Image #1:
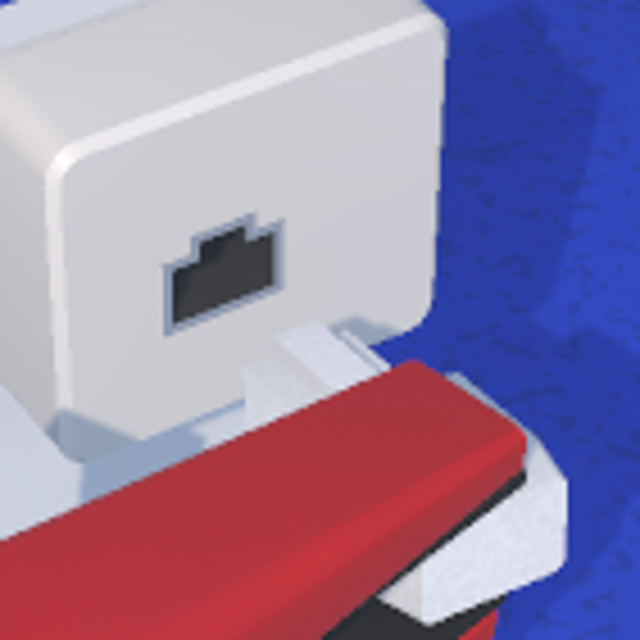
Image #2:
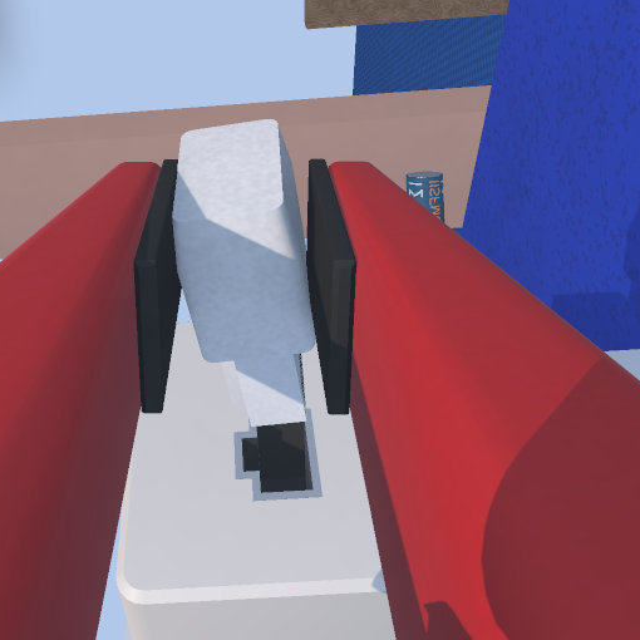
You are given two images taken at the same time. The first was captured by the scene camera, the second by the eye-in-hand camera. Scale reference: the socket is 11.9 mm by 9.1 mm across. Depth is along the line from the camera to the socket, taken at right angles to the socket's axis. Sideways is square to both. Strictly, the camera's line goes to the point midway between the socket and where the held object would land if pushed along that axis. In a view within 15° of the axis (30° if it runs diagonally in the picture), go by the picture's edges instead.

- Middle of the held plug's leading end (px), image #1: (294, 374)
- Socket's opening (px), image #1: (223, 278)
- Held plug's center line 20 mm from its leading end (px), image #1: (409, 476)
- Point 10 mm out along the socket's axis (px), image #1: (277, 333)
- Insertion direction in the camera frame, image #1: [-0.54, -0.63, 0.56]
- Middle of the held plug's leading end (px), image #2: (277, 385)
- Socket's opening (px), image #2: (283, 452)
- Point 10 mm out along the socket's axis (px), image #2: (280, 405)
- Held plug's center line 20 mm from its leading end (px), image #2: (250, 267)
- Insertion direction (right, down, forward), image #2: [0.08, 0.83, 0.56]
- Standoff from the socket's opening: 16.5 mm
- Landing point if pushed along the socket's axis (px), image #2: (281, 466)
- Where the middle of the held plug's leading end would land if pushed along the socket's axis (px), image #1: (204, 282)
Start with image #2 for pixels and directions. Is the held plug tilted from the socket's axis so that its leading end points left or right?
Right
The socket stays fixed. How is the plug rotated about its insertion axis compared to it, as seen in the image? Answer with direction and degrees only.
clockwise 2 degrees
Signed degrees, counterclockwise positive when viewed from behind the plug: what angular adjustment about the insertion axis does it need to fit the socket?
+2
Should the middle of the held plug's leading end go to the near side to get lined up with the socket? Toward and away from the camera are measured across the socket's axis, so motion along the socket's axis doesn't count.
No
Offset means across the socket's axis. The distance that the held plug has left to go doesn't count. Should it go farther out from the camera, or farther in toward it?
Farther out from the camera, 2.2 mm.
